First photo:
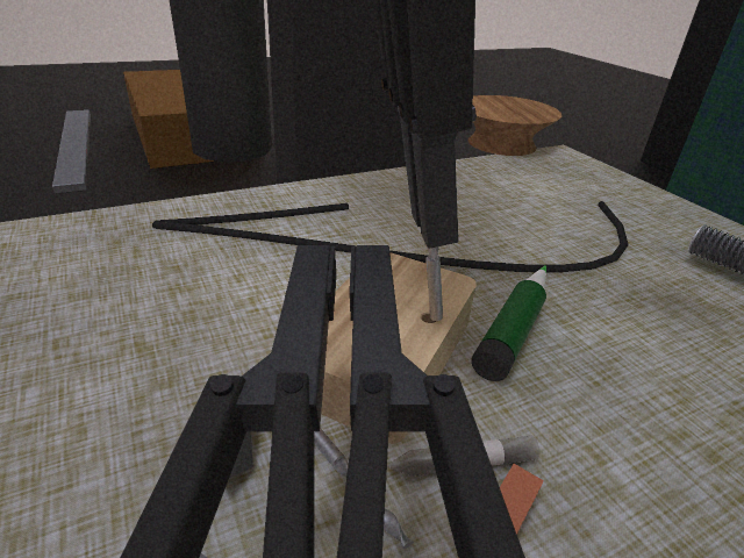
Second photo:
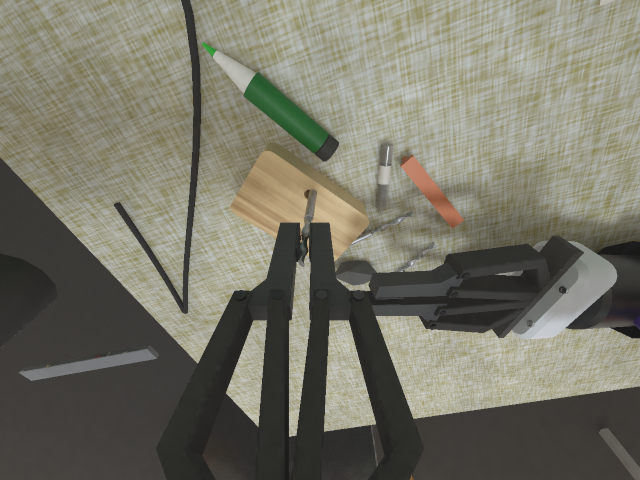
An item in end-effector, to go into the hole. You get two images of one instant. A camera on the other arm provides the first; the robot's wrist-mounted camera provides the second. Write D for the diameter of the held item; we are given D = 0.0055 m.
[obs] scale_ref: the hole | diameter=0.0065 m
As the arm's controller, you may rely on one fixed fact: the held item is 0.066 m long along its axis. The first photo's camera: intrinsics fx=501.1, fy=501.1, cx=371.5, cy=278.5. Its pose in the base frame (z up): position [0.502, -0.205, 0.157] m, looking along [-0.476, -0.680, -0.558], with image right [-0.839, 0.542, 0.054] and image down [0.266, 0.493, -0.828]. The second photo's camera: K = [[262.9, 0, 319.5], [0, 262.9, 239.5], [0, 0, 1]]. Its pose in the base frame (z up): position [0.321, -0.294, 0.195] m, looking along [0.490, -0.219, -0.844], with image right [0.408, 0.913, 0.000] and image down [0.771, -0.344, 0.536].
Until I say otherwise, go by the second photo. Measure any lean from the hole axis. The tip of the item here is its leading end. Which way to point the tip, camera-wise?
Away from the camera.
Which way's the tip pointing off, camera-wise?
Toward the camera.
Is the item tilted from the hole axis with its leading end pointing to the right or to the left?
Right
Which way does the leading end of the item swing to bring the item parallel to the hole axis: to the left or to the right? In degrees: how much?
Left, 3.1 degrees
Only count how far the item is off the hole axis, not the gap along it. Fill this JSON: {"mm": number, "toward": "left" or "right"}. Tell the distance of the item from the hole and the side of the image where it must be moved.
{"mm": 3, "toward": "left"}
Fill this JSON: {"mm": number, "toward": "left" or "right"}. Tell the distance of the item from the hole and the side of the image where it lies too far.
{"mm": 3, "toward": "right"}
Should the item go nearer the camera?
No
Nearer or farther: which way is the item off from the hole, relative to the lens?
Nearer
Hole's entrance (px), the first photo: (428, 317)
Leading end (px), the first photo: (436, 318)
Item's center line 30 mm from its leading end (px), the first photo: (432, 256)
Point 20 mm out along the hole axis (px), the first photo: (434, 279)
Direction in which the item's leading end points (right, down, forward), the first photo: [0.12, 0.85, 0.52]
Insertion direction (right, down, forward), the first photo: [-0.05, 0.83, 0.56]
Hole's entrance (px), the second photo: (308, 194)
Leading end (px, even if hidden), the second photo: (313, 192)
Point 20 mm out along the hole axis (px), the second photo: (307, 206)
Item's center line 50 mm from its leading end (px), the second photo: (304, 241)
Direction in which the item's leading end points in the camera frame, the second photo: [0.07, -0.66, 0.74]
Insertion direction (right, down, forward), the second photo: [0.00, -0.54, 0.84]
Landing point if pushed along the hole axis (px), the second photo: (313, 191)
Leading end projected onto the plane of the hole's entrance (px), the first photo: (436, 321)
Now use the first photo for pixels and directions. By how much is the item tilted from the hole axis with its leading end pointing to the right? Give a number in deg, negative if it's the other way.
10.1
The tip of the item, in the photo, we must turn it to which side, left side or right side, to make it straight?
left
